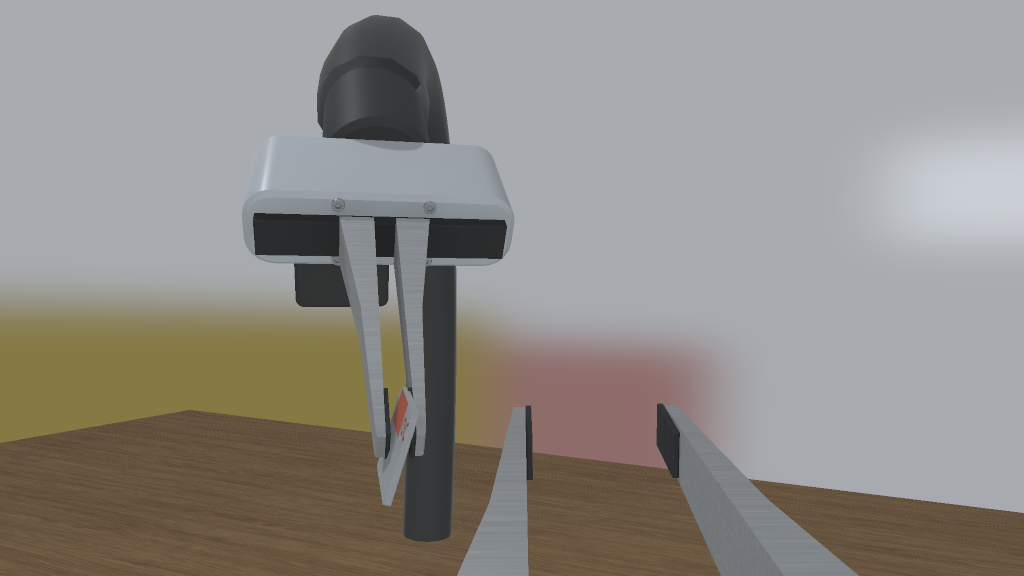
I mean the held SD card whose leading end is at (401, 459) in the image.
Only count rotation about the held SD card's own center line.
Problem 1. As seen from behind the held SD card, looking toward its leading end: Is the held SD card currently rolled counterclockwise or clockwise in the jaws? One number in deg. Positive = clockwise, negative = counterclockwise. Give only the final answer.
-17

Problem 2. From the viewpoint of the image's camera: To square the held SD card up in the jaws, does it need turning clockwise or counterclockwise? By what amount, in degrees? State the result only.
counterclockwise, 17°

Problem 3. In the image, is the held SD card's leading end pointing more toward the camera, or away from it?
toward
